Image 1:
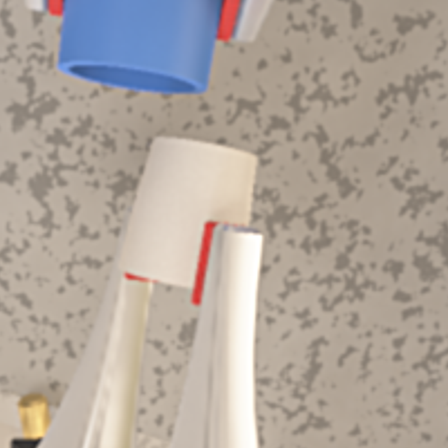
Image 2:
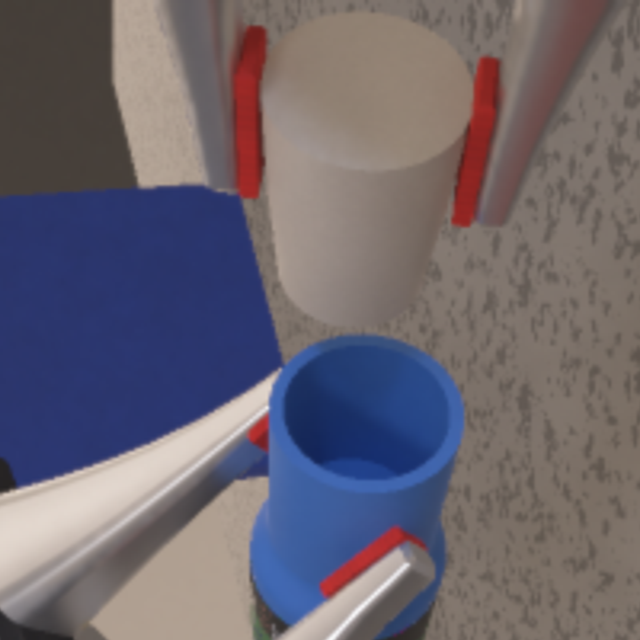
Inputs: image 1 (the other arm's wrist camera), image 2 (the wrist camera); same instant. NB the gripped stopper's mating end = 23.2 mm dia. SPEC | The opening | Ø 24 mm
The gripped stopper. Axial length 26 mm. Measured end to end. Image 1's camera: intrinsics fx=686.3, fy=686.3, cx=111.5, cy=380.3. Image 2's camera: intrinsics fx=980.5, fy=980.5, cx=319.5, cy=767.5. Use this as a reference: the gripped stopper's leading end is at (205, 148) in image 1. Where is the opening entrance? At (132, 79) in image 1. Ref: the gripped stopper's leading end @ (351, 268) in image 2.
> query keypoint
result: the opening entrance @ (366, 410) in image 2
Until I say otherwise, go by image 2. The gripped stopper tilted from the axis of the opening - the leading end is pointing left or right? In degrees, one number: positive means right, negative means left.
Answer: 0
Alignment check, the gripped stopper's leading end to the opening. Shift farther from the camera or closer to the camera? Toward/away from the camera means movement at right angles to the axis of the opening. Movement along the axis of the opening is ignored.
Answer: Closer
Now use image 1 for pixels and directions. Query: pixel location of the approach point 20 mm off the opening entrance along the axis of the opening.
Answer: (116, 189)
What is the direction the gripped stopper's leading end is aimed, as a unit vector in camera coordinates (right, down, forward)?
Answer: [0.19, -0.95, -0.25]
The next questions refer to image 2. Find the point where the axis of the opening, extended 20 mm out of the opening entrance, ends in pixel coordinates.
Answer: (381, 298)
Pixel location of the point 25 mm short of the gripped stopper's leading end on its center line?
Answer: (367, 95)
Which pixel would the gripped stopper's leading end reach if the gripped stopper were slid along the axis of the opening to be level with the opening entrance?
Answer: (346, 323)
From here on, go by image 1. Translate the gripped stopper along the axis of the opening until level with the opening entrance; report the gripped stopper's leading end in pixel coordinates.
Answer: (214, 94)
